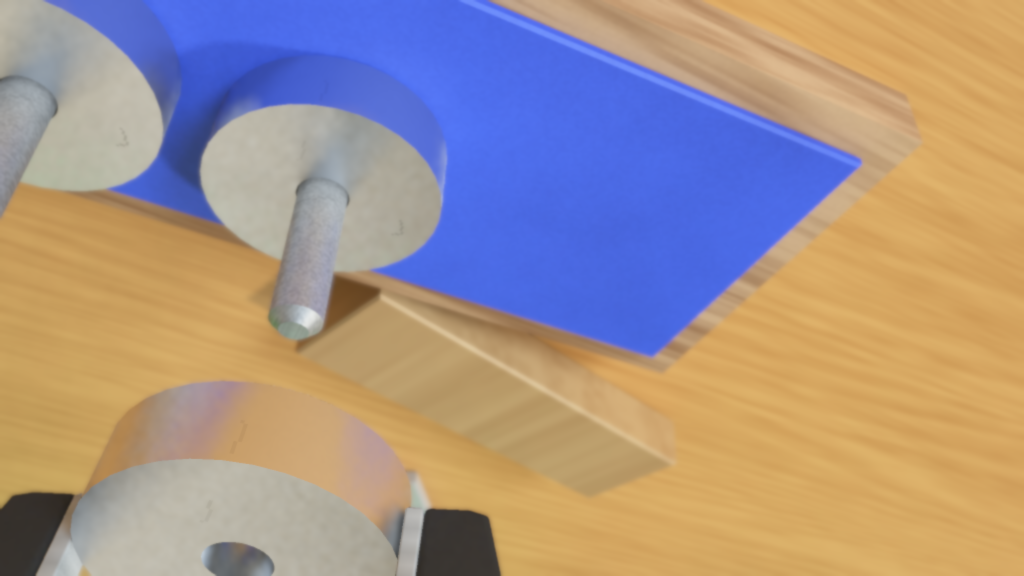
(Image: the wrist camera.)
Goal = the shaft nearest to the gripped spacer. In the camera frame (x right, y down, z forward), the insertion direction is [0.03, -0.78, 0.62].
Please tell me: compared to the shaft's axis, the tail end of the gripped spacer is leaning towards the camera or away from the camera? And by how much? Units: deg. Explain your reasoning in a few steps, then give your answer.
If it were straight, the gripped spacer would be seen about 65° from end-on
It's seen about 55° from end-on
Its tail end leans 65 - 55 = 10° towards the camera, so its leading end points away from the camera
Final answer: towards, 10°

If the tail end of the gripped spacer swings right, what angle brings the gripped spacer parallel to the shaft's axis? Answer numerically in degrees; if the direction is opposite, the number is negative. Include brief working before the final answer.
Leading end at (262, 483)
10 mm back along its center line: (238, 561)
If it were straight, that would be at (243, 570)
The difference has a component of 6.8 px left
At about 9.88 px/mm, that's 6.8 / 9.88 = 0.7 mm
Its tail end leans asin(0.7 / 10) = 4° that way, so its leading end points right
Final answer: 4

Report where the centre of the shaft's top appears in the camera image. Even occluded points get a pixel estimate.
(293, 331)

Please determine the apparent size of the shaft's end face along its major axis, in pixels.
31 px

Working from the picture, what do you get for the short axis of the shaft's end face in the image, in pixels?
17 px

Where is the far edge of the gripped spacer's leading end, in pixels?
(243, 562)

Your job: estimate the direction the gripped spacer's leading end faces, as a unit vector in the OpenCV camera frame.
[0.04, -0.65, 0.76]

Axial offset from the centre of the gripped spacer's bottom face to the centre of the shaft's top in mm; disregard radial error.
20.8 mm

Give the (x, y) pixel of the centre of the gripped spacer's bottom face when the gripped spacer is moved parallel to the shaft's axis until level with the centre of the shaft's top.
(295, 331)

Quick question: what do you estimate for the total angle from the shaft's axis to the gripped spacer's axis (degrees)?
11°
